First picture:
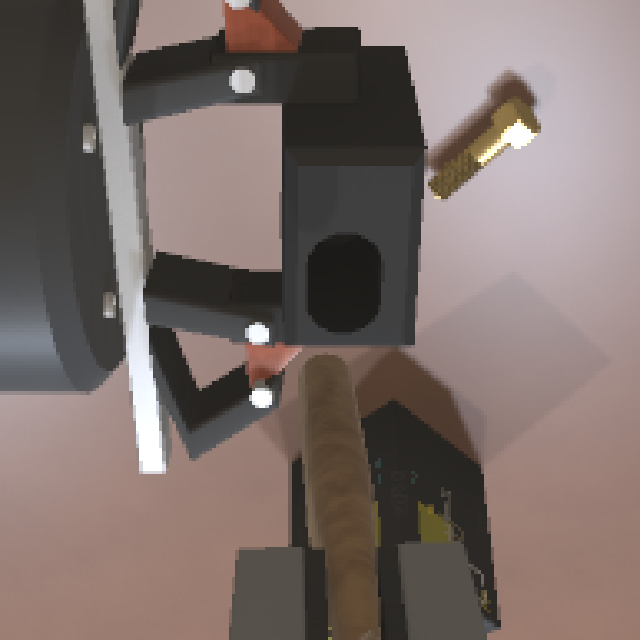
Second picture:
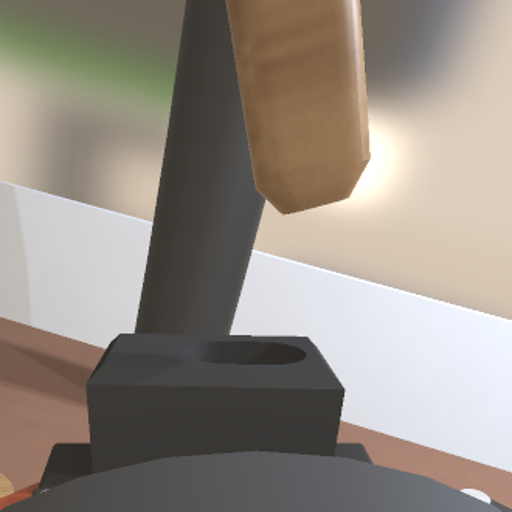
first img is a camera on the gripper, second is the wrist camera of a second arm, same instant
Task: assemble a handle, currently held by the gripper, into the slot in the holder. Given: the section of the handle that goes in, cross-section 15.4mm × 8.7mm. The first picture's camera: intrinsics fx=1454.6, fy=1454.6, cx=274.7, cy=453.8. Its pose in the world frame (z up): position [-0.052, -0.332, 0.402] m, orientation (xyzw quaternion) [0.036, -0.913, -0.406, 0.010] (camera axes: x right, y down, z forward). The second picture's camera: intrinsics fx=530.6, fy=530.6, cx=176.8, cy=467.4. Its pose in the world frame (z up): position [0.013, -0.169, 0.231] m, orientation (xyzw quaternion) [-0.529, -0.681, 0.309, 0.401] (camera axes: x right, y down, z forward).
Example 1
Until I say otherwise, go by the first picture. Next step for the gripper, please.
Tilt the handle's back end 14.1° further from the camera, pivoting on its leading end. Shift the handle 4.8 mm to the right and 7.6 mm nearer to the camera. Then guide it straight in.
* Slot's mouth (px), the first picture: [344, 284]
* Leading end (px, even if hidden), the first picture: [324, 390]
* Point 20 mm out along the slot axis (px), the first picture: [349, 342]
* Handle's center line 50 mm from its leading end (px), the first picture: [340, 509]
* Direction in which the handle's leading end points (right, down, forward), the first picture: [-0.01, -0.36, 0.93]
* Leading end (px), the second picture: [315, 205]
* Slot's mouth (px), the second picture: [245, 352]
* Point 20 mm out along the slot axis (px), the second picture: [254, 220]
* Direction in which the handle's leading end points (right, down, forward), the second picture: [0.24, 0.86, 0.45]
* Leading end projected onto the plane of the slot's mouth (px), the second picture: [297, 360]
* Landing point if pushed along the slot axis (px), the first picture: [320, 323]

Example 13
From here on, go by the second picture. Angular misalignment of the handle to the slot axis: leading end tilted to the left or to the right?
Right

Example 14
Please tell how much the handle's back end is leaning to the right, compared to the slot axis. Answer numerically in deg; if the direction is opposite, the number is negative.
-14.1

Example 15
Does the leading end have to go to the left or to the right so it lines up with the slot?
Left
